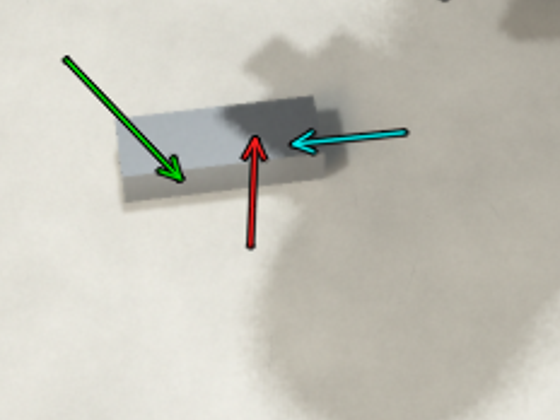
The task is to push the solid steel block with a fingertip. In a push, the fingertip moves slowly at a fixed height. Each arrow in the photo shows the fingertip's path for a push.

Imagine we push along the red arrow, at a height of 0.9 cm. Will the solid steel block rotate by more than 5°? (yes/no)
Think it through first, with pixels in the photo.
The push goes from [250, 246] to [255, 138].
In the photo, it goes mostly up.
The center of mass is at [219, 148].
The push's line passes right of the center of mass.
Pushing up, right of the center of mass, turns it counterclockwise.
Answer: yes
